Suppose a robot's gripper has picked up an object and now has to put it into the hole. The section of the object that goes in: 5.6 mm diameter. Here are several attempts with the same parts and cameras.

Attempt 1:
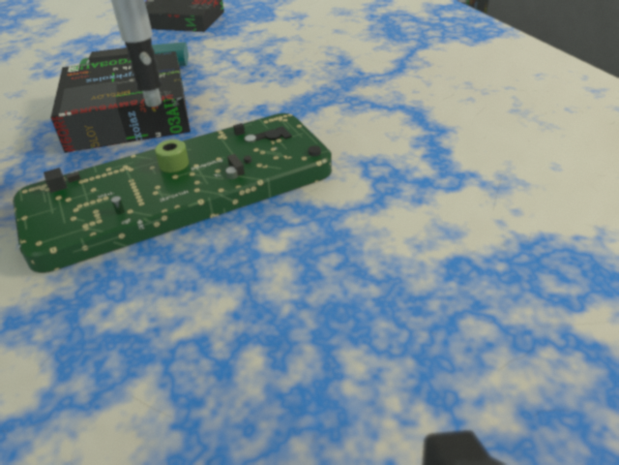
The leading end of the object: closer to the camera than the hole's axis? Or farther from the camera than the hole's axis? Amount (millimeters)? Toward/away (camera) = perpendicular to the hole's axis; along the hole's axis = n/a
2 mm closer

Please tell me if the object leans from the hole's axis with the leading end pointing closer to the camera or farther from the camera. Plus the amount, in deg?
0 degrees

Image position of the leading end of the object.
(153,103)

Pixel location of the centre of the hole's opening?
(169,146)

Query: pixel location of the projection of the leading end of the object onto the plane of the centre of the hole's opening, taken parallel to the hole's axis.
(166,150)

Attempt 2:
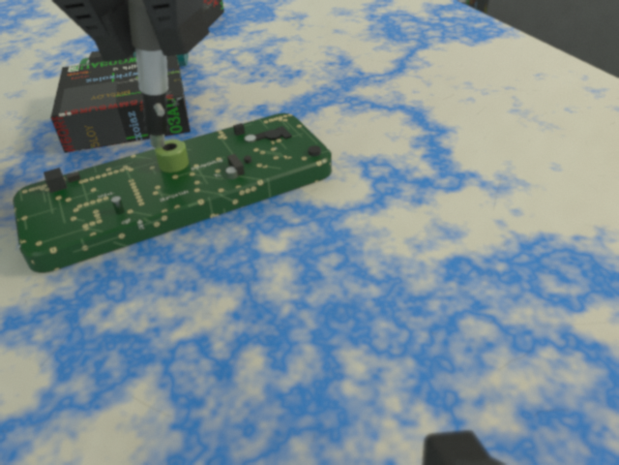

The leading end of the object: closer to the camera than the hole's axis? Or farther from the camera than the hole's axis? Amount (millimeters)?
2 mm farther

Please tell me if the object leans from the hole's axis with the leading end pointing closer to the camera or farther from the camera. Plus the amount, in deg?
5 degrees farther

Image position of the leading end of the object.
(157,144)

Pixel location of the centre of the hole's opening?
(169,146)

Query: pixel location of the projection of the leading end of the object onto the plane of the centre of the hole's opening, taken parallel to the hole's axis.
(158,146)

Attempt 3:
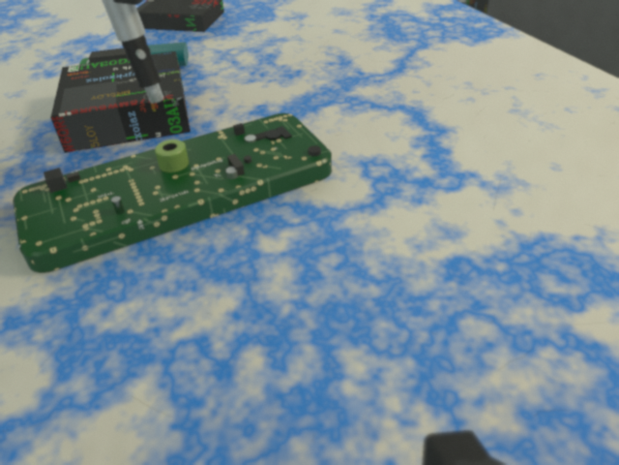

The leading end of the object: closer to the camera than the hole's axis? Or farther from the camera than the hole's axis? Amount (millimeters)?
10 mm farther

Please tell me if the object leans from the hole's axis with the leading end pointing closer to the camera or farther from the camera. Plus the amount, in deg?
9 degrees closer

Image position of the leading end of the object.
(157,100)

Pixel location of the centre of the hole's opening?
(169,146)

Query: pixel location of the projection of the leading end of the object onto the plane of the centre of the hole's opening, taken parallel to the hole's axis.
(165,135)

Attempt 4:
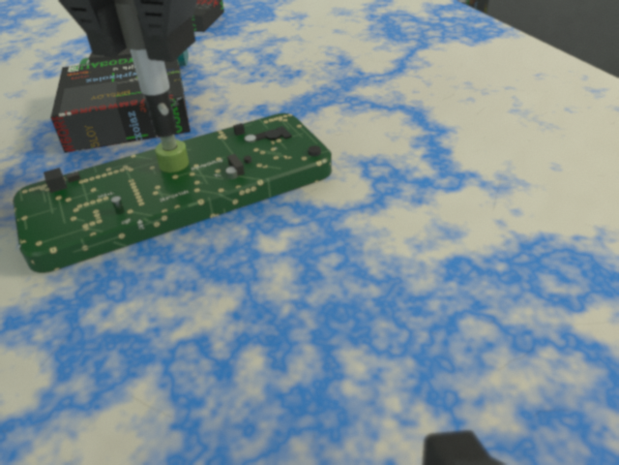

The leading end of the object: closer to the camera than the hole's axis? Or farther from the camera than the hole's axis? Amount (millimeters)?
0 mm

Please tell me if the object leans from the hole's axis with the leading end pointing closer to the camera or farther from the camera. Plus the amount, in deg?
0 degrees

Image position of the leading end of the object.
(169,146)

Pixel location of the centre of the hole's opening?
(169,146)

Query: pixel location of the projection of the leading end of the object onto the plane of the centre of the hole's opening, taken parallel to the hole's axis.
(169,146)
